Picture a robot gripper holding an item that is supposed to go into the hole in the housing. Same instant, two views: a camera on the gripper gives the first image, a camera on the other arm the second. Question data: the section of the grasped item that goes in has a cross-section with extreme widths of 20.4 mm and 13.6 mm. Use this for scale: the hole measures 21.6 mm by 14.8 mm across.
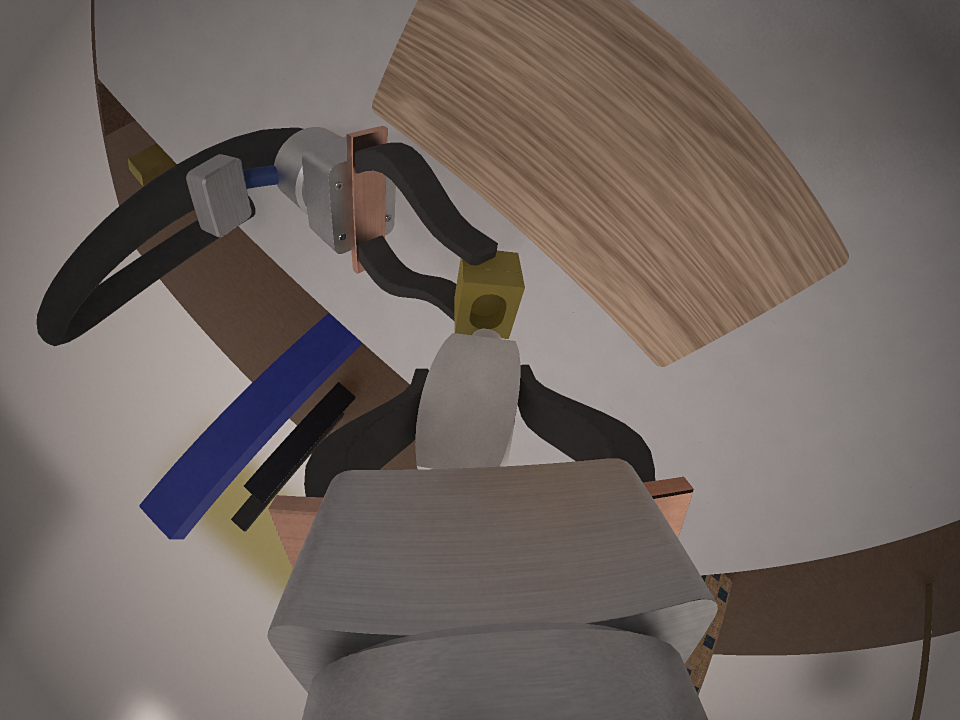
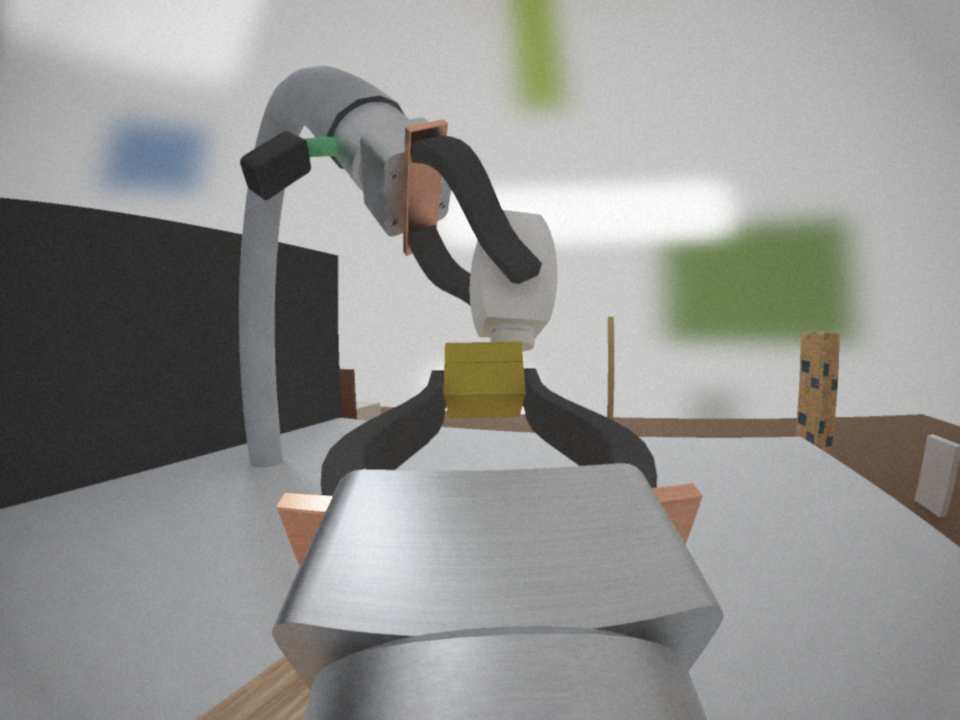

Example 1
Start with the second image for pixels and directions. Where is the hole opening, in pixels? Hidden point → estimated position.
(483, 357)

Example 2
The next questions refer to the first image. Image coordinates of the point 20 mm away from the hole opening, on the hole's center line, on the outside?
(491, 348)

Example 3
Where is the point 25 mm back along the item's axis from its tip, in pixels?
(477, 389)

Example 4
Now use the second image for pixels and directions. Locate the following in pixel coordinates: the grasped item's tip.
(512, 346)

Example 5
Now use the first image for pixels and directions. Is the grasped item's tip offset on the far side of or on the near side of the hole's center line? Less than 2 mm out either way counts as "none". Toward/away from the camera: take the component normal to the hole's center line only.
Far side

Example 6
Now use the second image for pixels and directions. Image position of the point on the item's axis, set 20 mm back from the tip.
(511, 306)

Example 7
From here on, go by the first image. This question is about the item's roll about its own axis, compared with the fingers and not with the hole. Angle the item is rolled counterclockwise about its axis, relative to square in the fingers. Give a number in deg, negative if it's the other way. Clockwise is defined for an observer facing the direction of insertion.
0

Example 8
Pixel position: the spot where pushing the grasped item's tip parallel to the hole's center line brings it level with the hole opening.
(486, 333)

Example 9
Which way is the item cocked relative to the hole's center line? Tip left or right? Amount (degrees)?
12° right

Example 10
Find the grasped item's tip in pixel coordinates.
(486, 343)

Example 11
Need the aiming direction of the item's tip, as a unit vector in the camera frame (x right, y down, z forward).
[0.16, -0.78, 0.60]

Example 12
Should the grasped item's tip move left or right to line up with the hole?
Right

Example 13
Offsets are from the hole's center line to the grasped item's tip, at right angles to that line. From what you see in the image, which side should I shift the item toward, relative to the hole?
The right

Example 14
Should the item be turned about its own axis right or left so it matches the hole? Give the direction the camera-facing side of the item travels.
Right

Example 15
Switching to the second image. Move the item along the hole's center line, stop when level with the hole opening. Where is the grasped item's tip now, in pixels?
(513, 358)

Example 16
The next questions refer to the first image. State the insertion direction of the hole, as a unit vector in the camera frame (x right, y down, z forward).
[-0.05, -0.80, 0.60]

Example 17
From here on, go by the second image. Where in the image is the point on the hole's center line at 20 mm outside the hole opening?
(482, 319)

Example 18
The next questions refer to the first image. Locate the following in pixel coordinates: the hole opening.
(487, 312)

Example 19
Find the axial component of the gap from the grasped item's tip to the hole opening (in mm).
6

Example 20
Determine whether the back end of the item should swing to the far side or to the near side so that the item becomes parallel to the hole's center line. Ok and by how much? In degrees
1° to the far side

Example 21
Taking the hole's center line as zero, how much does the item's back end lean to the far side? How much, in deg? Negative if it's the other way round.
-1

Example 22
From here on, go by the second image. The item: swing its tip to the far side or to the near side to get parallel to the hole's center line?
Near side

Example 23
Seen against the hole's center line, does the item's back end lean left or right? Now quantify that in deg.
2° right

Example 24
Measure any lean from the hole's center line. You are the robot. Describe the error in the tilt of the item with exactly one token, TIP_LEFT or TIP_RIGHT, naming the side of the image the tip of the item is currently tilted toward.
TIP_LEFT
